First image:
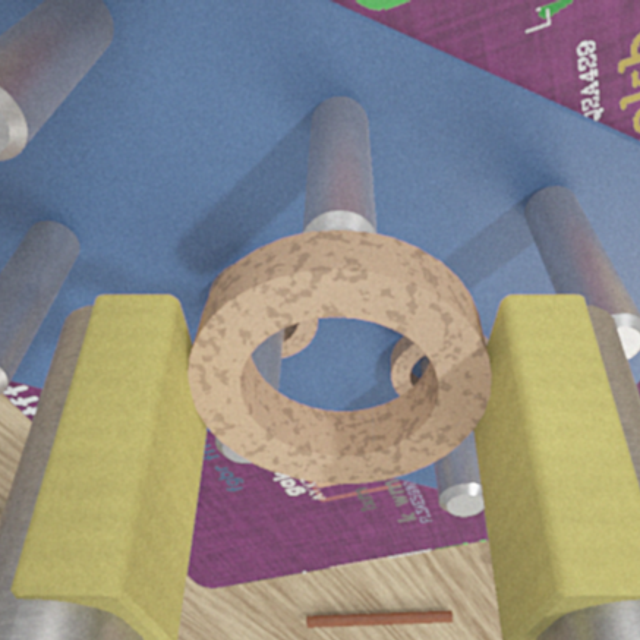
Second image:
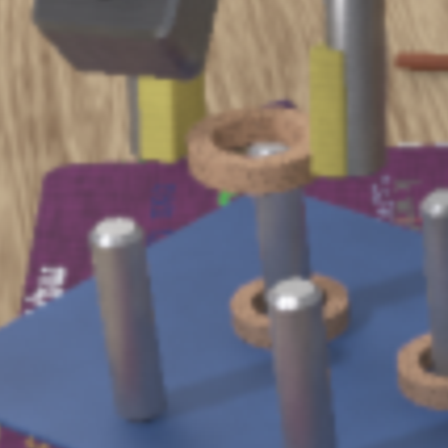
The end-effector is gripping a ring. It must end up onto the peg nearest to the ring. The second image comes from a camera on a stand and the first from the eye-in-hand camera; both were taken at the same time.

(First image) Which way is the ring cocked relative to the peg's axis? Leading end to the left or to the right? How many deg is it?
Right, 1°
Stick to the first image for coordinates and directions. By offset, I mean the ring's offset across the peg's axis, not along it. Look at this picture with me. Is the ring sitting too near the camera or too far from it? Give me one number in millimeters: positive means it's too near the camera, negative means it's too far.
+12.6 mm
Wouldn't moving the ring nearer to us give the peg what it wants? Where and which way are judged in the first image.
No
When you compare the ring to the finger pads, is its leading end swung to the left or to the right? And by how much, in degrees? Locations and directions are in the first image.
Right, 1°
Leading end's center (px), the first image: [340, 349]
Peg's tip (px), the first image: [339, 250]
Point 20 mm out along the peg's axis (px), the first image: [339, 322]
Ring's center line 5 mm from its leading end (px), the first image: [339, 379]
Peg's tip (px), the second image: [293, 288]
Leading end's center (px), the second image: [260, 163]
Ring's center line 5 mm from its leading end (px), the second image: [258, 144]
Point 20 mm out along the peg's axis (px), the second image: [286, 216]
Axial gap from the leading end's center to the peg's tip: 40.0 mm
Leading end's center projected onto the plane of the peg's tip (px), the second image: [276, 312]
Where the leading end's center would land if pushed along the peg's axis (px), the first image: [340, 185]
